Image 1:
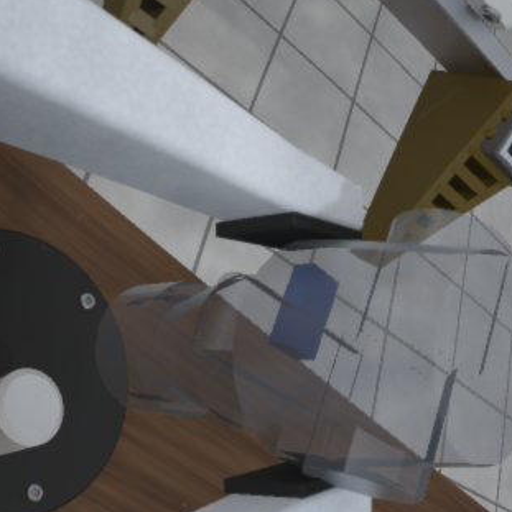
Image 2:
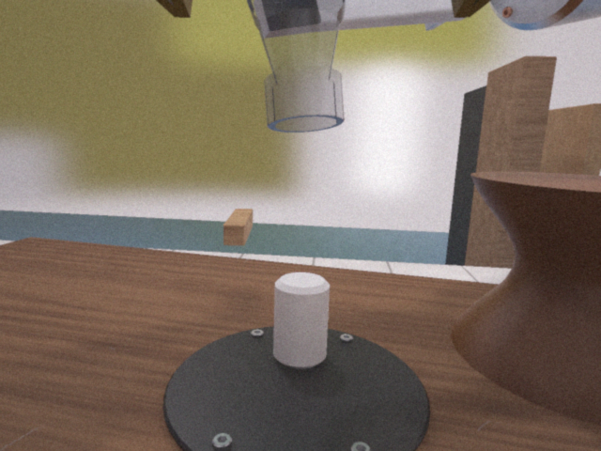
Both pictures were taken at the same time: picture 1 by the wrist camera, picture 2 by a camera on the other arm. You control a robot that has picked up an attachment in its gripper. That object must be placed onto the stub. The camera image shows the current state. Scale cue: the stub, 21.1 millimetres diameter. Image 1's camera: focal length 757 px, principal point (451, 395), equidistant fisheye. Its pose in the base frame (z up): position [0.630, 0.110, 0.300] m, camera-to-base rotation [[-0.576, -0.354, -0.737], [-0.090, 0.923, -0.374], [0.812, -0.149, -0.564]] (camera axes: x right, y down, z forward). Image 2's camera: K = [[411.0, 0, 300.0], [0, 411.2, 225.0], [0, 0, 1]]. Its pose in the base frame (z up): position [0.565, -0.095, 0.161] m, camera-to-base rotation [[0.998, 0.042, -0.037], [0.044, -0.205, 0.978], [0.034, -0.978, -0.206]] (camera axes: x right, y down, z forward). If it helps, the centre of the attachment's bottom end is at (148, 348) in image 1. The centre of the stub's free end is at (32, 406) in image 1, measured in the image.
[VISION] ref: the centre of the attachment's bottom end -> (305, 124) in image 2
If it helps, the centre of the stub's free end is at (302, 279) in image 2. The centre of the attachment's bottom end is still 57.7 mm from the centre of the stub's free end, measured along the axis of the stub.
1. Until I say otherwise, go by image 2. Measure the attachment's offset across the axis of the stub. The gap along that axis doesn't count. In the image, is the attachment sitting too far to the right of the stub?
No
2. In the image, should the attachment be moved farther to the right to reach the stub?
Yes
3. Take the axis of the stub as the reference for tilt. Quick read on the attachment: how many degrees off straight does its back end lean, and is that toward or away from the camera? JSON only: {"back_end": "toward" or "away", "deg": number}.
{"back_end": "away", "deg": 10.5}
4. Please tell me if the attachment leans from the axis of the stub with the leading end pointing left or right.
Right
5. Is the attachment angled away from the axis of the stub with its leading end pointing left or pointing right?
Right
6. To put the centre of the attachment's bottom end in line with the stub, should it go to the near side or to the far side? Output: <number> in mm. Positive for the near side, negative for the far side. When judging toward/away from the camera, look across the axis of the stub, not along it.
-4.6
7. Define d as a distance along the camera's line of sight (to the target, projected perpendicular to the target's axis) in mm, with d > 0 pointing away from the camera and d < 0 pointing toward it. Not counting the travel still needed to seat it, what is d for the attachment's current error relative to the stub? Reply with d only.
-4.6
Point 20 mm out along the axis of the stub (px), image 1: (63, 394)
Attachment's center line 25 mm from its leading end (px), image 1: (223, 350)
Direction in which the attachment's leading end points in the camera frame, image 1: [-0.84, -0.06, 0.54]
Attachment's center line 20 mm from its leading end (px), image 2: (301, 66)
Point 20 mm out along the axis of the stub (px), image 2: (304, 228)
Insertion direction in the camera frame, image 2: [-0.03, 0.98, 0.21]
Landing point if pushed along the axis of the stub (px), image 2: (300, 283)
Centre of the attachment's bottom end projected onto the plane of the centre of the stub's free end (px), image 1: (39, 390)
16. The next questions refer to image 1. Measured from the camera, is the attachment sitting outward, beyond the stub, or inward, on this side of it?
Outward
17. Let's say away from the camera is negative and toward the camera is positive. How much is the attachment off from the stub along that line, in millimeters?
-3.5 mm
